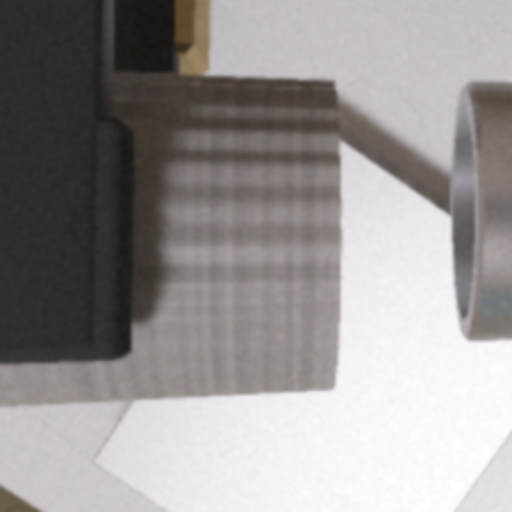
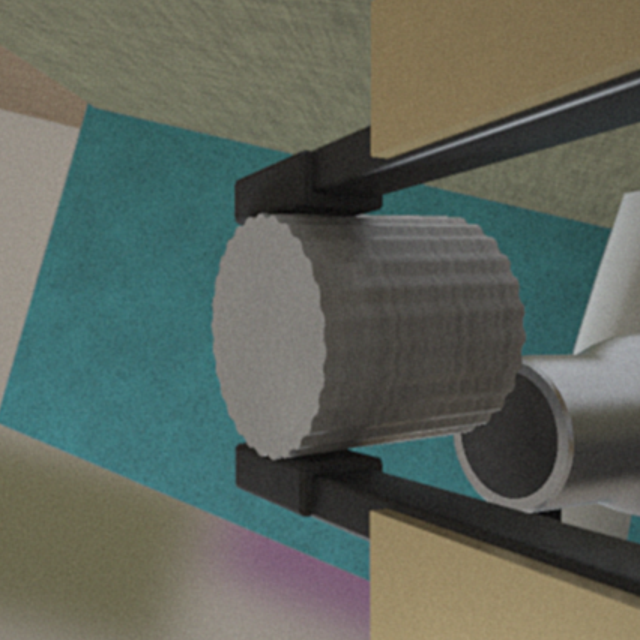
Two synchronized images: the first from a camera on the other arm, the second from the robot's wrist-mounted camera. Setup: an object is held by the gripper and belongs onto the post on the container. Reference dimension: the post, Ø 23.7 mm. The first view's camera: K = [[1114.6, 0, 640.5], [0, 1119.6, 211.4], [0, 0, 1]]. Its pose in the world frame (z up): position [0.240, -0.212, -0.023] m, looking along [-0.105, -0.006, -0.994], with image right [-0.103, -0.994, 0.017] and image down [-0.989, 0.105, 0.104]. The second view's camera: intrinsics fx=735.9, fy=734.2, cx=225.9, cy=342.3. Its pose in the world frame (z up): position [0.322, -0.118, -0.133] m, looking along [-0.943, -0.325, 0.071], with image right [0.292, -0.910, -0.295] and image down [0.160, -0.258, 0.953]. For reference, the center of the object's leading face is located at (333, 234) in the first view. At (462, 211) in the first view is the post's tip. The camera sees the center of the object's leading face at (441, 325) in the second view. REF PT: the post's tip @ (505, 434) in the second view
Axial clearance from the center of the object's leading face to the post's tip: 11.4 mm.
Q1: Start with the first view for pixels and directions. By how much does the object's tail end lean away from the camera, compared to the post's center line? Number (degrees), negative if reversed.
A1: -3

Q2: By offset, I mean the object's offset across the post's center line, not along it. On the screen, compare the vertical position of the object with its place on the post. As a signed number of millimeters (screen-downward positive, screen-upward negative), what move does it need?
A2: -2 mm

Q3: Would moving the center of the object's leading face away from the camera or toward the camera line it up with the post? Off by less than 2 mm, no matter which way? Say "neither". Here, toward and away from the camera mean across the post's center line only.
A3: toward

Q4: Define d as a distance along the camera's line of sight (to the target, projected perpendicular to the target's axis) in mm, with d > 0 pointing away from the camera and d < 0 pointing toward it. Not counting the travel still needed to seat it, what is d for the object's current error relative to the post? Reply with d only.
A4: 16
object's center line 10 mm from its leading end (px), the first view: (229, 235)
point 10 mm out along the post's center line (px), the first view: (349, 211)
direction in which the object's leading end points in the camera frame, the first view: [0.95, 0.00, 0.31]
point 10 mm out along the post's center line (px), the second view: (453, 438)
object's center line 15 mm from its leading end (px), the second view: (355, 331)
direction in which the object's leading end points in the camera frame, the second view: [0.91, -0.06, 0.41]
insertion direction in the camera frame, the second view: [0.91, -0.01, 0.42]
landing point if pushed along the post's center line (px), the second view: (500, 326)
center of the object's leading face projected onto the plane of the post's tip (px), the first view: (446, 234)
